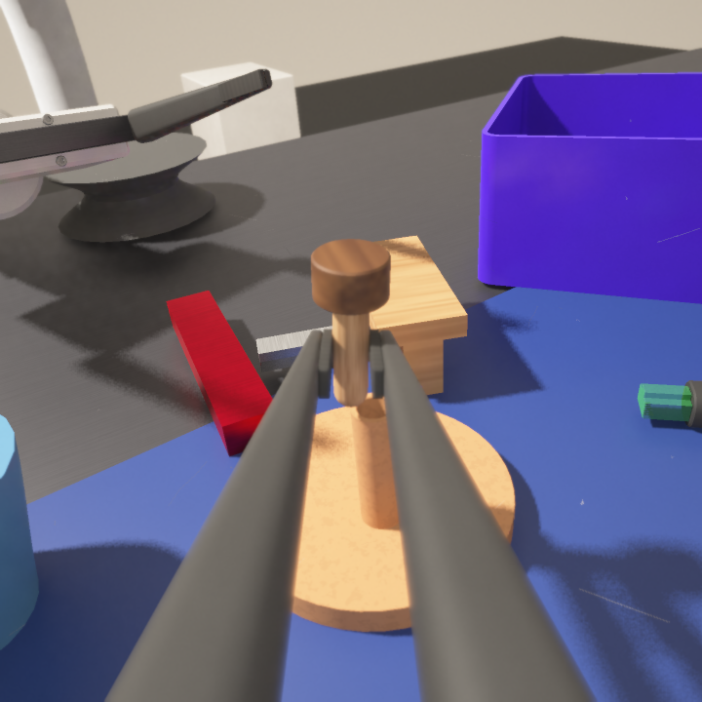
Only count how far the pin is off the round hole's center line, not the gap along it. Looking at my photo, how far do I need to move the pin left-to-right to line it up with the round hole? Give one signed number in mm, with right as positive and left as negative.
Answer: +5.9 mm
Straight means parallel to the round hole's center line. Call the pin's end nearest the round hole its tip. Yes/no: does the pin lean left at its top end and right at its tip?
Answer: no
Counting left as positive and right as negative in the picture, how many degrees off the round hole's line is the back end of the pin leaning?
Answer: -5°
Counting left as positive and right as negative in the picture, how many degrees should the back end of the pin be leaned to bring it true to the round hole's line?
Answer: 5°
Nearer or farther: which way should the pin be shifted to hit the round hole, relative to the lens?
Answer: Farther
